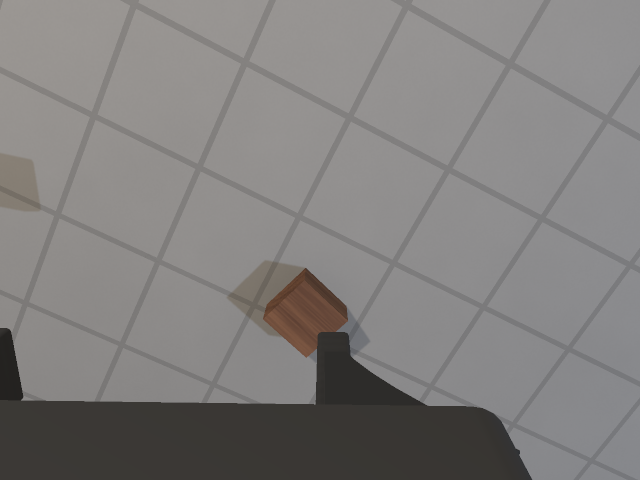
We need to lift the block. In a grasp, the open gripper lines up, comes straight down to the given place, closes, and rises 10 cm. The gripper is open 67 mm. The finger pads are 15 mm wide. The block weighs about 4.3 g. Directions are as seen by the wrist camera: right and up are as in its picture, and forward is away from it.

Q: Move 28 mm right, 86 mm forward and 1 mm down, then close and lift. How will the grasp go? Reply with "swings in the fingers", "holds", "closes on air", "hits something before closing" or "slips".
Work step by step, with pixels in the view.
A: Open fingertips: (220, 311) and (390, 313)
Their height above the table: 7 mm
Way in: clear.
The fingers overlap it by 7 mm from their tips.
Width at the pads: 32 mm
Once gripped, the pads press on it head-on.
Weight: about 4.3 g
Center of mass: (306, 312), 0 mm horizontally from the middle of where it's gripped
The pads can hold that.
Answer: holds

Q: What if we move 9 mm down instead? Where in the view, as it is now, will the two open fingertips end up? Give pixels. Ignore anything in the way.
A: (18, 404) and (317, 408)

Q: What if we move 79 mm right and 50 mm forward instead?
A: (356, 325) and (564, 328)

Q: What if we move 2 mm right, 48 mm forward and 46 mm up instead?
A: (114, 183) and (323, 185)

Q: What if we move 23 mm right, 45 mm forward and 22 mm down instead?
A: (177, 398) and (391, 401)
